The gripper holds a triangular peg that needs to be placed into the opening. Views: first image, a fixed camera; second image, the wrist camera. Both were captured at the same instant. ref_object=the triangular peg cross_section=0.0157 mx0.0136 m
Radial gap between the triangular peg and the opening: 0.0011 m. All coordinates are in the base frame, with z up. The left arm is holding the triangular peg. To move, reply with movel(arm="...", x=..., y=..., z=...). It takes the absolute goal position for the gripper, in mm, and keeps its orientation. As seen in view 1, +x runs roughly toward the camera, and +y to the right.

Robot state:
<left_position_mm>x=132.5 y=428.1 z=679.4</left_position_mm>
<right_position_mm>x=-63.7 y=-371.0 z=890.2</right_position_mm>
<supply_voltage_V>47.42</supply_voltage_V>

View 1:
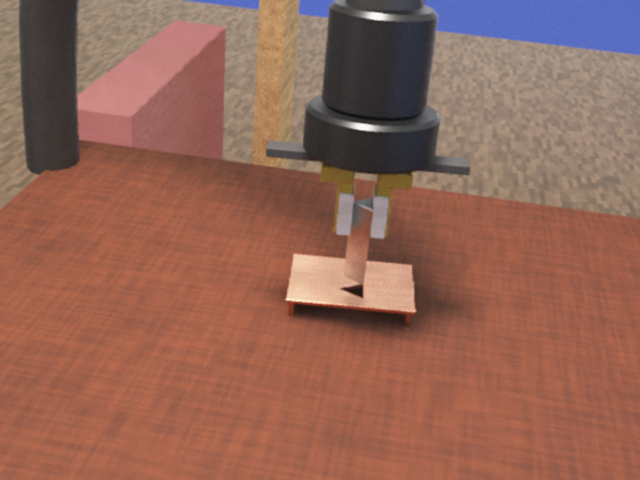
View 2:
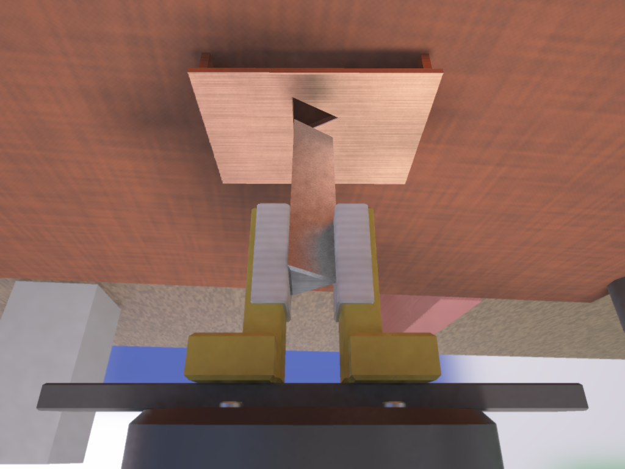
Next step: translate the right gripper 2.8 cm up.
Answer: movel(arm="right", x=-63.7, y=-371.0, z=918.2)
